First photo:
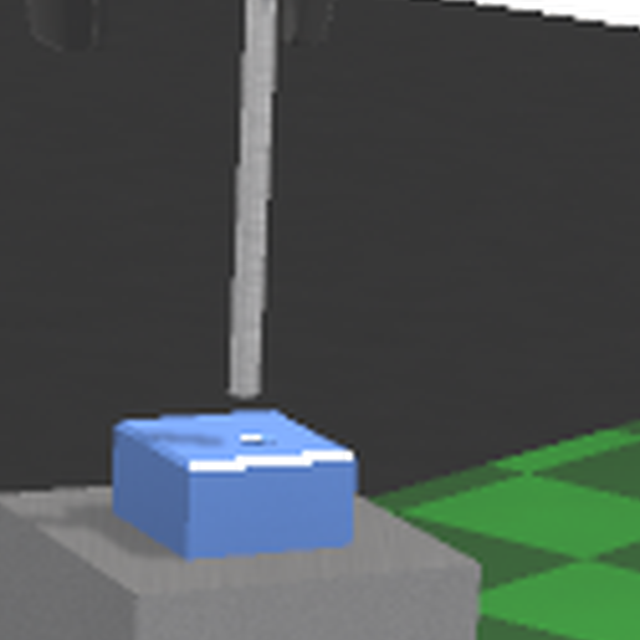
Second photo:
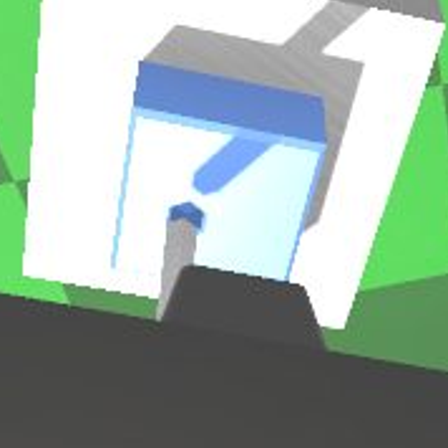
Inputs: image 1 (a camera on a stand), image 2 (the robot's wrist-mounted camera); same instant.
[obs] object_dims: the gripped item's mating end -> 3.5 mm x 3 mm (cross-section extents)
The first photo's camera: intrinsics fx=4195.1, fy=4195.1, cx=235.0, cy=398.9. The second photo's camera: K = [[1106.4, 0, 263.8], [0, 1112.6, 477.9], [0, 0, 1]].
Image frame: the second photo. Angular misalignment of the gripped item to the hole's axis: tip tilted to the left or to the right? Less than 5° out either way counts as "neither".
neither

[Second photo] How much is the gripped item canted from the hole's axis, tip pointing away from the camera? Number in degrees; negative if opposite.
0.0

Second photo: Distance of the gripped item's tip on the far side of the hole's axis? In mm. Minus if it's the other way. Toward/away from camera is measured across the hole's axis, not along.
-2.2

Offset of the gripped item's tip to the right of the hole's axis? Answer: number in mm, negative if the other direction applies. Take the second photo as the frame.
-0.5
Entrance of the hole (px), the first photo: [256, 440]
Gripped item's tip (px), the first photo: [243, 394]
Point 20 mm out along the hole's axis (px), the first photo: [265, 260]
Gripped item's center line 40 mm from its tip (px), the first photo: [260, 26]
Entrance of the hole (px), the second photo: [186, 219]
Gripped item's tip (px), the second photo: [181, 231]
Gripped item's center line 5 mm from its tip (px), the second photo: [178, 260]
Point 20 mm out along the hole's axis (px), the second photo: [177, 339]
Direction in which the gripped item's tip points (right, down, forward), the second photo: [0.00, -0.72, 0.69]
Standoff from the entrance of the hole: 5.5 mm
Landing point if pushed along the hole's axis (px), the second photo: [183, 201]
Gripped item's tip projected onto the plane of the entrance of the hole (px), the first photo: [241, 443]
